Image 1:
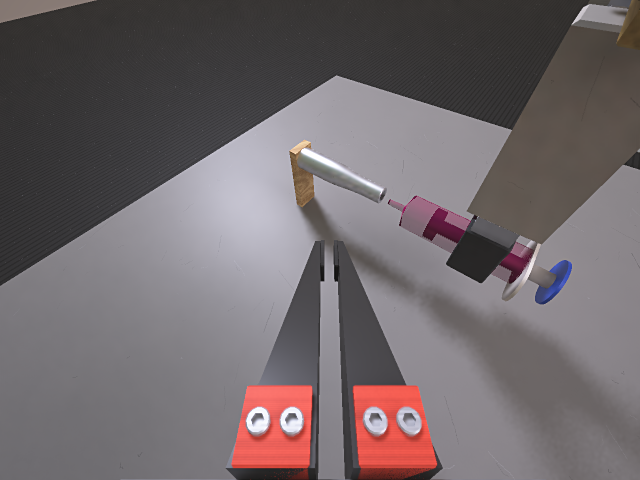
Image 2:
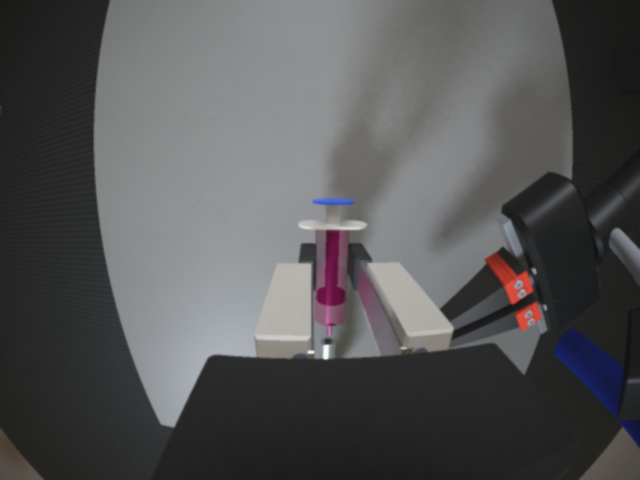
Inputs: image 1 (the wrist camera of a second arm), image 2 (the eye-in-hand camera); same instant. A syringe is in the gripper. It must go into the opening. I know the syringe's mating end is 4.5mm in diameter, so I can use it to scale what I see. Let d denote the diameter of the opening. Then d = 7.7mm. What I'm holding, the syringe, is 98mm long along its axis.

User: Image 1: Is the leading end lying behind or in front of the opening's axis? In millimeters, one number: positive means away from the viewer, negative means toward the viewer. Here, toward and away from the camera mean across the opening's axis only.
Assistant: -0.1
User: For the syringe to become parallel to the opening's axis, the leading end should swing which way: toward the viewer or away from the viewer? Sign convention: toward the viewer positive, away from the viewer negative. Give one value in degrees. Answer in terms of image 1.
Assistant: 0
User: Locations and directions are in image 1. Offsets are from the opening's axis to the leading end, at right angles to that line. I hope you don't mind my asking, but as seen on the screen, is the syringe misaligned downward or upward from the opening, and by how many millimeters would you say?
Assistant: Downward, 1.6 mm
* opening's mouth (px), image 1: (382, 195)
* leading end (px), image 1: (389, 201)
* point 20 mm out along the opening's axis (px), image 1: (409, 208)
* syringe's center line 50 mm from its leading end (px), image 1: (463, 238)
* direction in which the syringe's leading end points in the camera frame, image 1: [-0.79, -0.48, 0.38]
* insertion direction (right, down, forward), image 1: [-0.79, -0.47, 0.38]
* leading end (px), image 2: (329, 334)
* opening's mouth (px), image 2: (327, 341)
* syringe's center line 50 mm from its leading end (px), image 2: (331, 271)
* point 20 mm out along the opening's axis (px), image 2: (328, 318)
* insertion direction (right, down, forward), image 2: [0.00, 0.97, 0.24]
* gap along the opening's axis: 5.8 mm
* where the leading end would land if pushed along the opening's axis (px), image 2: (329, 340)
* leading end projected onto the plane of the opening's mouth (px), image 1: (381, 197)
